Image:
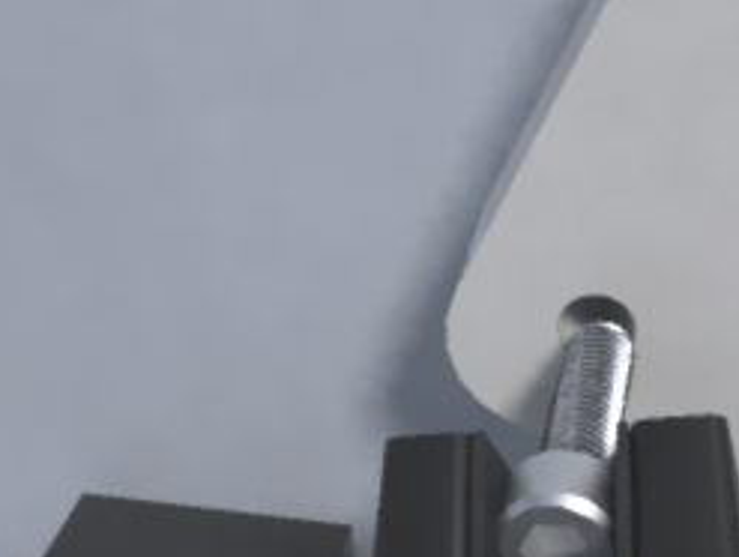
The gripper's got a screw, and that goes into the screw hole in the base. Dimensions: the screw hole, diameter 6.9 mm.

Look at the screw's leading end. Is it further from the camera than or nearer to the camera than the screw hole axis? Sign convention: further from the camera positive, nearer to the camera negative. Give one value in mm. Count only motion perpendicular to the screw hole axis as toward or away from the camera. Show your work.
Tip at x=601, y=350, screw hole at x=596, y=330
Gap along the axis ≈ 1.5 mm
Pushed straight in, it lands at x=603, y=341
Its miss has a component of 9.8 px further from the camera
Scale that way ≈ 10.18 px/mm
Offset = 9.8 / 10.18 = 1.0 mm
Answer: 1.0
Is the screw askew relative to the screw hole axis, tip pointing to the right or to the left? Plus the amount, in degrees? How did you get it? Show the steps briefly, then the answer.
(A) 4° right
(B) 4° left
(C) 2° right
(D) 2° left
Tip at x=601, y=350
20 mm back along its center line: x=570, y=489
If it were straight, that would be at x=579, y=489
The difference has a component of 8.5 px to the left
At about 13.5 px/mm, that's 8.5 / 13.5 = 0.6 mm
Its back end leans asin(0.6 / 20) = 2° that way, so its tip points to the right
Answer: C
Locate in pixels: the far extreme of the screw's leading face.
x=596, y=379
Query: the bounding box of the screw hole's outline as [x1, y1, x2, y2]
[556, 294, 636, 364]
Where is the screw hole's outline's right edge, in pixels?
x=636, y=336
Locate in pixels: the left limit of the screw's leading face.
x=568, y=344
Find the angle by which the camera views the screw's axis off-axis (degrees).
31
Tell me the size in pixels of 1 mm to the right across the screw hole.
11.7
